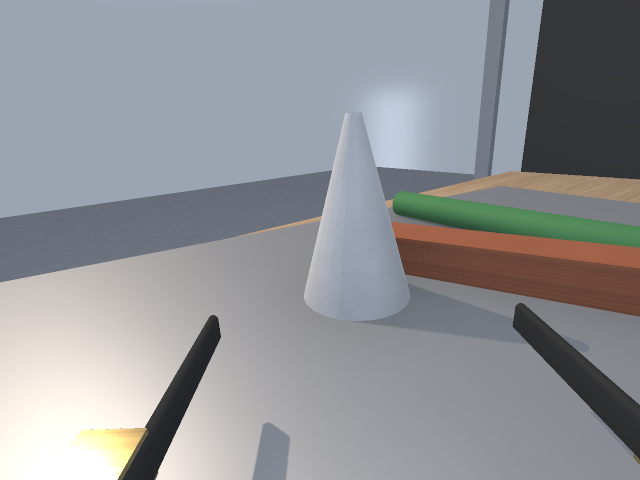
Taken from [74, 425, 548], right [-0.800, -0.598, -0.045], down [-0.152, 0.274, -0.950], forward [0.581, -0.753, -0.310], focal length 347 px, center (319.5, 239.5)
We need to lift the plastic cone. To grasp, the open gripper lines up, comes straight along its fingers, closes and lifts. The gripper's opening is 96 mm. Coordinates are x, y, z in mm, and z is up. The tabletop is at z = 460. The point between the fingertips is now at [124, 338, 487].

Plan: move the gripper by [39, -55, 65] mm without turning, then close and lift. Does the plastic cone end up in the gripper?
No

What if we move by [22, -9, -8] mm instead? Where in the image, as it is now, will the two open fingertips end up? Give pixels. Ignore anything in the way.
[206, 317] and [451, 307]

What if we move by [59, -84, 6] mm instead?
[269, 225] and [428, 218]

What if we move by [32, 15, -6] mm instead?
[133, 335] and [402, 324]

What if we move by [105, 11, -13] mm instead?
[71, 297] and [265, 289]

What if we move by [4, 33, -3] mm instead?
[111, 390] and [471, 377]

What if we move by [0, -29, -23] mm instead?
[284, 343] and [518, 335]
